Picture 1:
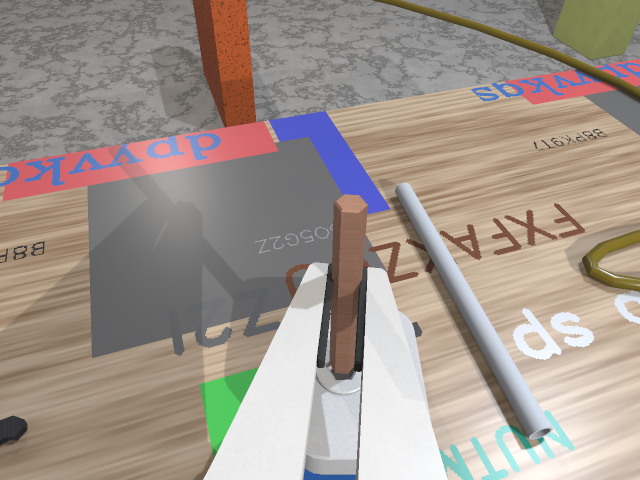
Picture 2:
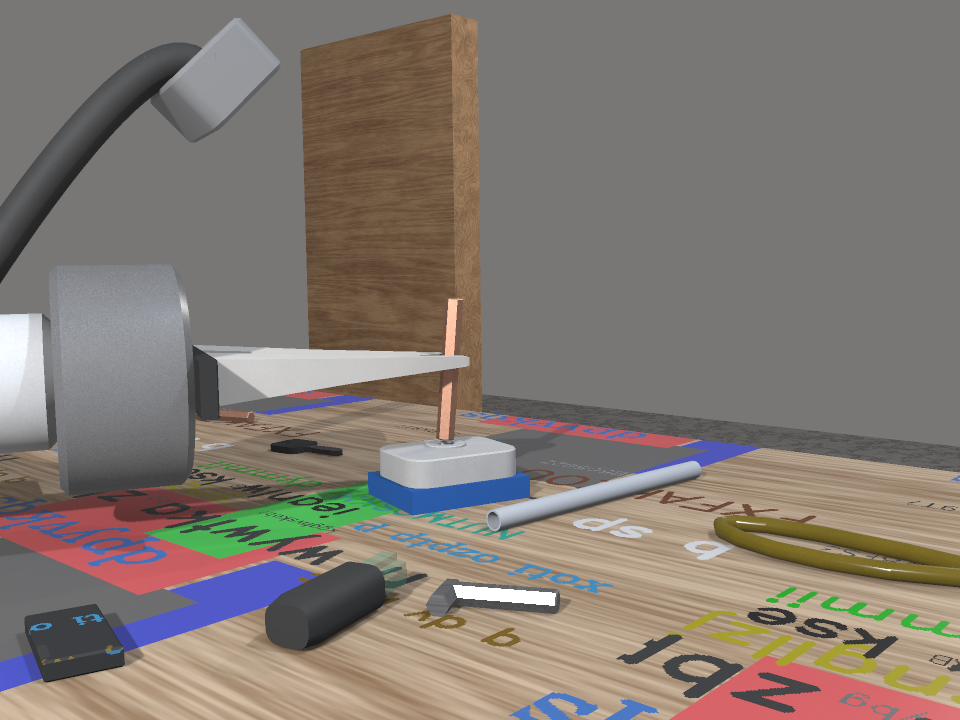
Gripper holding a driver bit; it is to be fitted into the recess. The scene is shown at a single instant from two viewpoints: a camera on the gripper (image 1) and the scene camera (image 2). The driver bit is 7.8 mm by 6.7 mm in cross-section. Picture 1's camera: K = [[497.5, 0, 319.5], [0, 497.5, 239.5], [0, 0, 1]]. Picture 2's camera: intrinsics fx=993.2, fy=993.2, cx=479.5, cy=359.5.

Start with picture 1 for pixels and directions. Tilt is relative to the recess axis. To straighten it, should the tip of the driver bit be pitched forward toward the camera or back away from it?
The tip should be pitched back away from the camera.
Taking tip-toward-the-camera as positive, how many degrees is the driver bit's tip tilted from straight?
5 degrees
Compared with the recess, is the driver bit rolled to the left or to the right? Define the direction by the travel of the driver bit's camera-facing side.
left
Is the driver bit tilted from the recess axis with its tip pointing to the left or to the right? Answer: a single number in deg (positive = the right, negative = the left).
1
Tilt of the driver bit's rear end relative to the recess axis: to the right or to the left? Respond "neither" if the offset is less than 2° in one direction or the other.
neither
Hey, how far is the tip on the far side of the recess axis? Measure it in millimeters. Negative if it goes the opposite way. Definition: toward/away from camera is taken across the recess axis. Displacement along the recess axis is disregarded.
0
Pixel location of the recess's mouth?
(342, 367)
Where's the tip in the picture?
(342, 364)
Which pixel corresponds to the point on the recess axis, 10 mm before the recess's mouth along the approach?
(344, 348)
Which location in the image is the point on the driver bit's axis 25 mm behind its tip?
(345, 308)
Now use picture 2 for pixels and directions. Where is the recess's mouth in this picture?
(445, 442)
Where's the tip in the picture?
(445, 439)
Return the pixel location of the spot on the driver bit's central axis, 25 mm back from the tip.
(448, 380)
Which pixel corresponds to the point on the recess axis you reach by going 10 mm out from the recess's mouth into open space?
(445, 419)
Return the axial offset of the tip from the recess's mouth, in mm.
1
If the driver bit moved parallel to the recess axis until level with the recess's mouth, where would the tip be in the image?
(445, 442)
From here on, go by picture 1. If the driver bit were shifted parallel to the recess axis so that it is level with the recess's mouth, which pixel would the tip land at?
(341, 367)
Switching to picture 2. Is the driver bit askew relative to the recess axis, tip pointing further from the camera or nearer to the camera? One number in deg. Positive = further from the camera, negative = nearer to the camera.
-3
